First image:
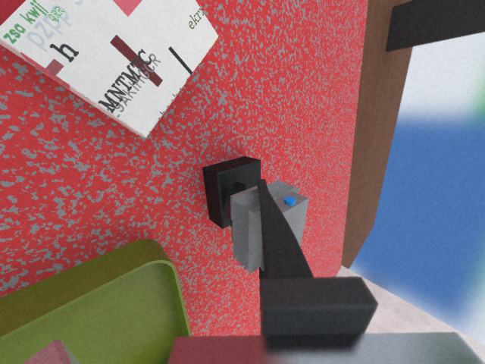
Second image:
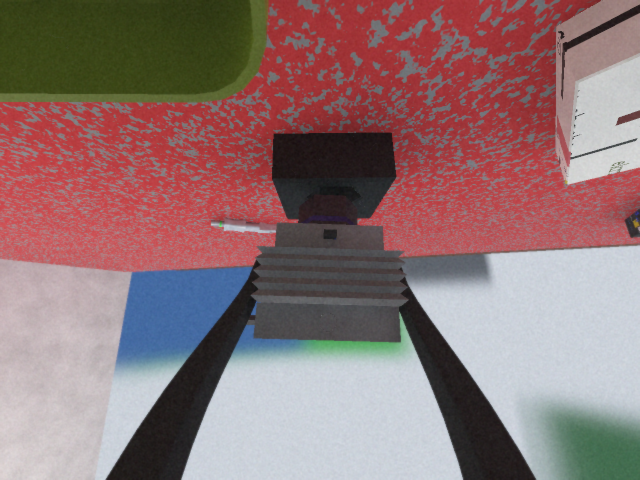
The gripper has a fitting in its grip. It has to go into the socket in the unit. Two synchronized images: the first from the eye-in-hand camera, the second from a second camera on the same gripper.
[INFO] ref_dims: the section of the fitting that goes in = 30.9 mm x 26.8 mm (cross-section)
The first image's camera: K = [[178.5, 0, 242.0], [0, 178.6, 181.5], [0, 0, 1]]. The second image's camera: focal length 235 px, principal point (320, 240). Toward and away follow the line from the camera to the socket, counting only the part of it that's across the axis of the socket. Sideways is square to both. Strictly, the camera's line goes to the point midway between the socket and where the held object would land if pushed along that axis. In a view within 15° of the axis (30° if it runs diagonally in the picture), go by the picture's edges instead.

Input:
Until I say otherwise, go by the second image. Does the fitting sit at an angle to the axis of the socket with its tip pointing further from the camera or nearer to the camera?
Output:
Further
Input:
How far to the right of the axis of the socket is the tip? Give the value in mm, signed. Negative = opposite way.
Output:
-3.2
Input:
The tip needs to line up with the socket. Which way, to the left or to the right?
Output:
Right
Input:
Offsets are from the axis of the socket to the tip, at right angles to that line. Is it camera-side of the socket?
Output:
Yes.
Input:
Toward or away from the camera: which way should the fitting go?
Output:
Away from the camera
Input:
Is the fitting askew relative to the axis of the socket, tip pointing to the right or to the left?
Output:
Right
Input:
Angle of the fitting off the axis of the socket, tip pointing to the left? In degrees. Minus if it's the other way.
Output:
-3
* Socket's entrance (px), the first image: (237, 195)
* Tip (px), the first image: (236, 204)
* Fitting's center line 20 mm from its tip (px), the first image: (249, 213)
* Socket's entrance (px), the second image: (333, 198)
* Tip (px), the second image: (328, 206)
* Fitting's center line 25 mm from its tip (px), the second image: (327, 252)
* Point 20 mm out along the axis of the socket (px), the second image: (335, 232)
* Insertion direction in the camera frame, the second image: [-0.02, -0.97, 0.25]
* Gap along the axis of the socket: 8.0 mm
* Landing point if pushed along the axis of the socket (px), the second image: (327, 192)
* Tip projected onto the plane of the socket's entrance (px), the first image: (231, 201)
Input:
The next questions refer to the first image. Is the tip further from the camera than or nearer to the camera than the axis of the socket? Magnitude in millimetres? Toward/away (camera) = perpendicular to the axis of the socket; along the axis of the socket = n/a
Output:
3.6 mm nearer
